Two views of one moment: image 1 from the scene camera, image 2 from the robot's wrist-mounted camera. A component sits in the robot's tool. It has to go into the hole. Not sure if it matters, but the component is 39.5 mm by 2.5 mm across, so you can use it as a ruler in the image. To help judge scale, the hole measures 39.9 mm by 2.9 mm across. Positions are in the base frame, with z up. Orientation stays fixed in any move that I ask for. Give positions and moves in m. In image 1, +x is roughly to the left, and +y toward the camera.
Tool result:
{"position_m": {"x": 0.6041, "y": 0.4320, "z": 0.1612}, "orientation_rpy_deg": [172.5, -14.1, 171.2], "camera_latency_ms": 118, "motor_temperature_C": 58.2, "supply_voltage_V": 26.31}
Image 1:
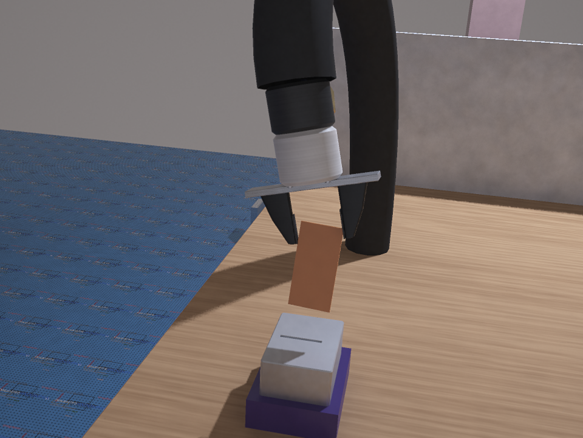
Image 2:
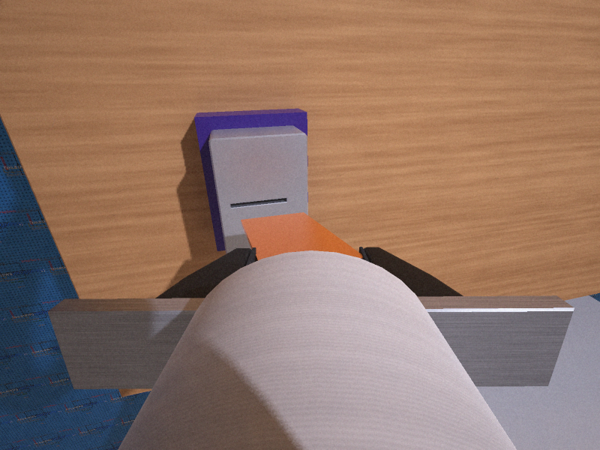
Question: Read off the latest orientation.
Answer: [172.5, -14.1, 171.2]
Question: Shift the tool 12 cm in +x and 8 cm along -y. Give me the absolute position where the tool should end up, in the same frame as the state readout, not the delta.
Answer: {"x": 0.7241, "y": 0.3520, "z": 0.1612}
